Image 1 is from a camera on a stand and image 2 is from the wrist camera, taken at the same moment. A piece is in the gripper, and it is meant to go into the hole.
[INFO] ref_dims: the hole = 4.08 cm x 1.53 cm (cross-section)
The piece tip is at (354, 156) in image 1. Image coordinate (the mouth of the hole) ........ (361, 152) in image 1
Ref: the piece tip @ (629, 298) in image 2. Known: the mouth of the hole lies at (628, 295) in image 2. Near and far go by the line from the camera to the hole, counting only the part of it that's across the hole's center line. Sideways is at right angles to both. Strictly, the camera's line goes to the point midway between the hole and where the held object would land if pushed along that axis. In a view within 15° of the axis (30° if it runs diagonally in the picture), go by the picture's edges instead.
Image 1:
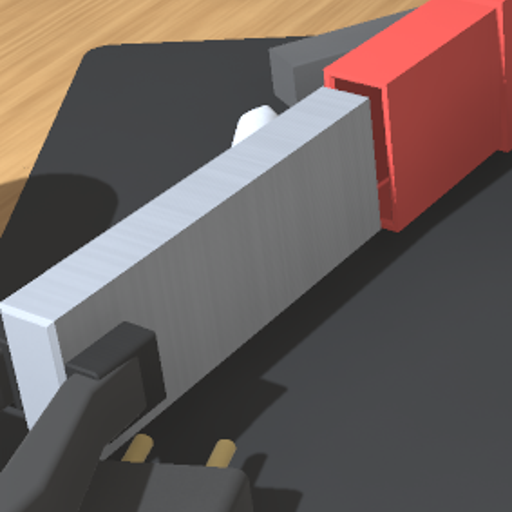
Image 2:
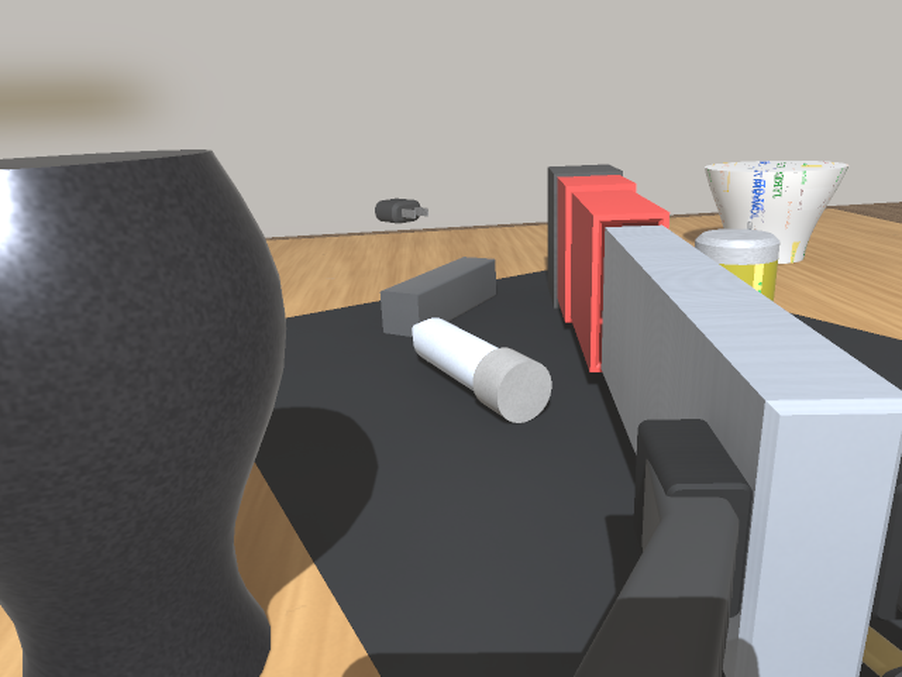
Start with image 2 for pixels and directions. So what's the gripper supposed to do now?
It's lined up and straight, so guide it straight in.
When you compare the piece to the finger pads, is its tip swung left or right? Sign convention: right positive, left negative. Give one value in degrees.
0
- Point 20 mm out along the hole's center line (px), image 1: (317, 185)
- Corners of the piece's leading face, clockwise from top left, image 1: (329, 89), (368, 99), (379, 222), (342, 211)
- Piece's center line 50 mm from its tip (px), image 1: (236, 246)
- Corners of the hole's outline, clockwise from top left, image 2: (602, 224), (659, 222), (652, 363), (599, 364)
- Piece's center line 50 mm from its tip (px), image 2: (675, 363)
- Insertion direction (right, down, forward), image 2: [0.07, -0.32, 0.95]
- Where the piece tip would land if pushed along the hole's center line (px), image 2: (627, 295)
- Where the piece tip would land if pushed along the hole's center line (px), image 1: (361, 152)
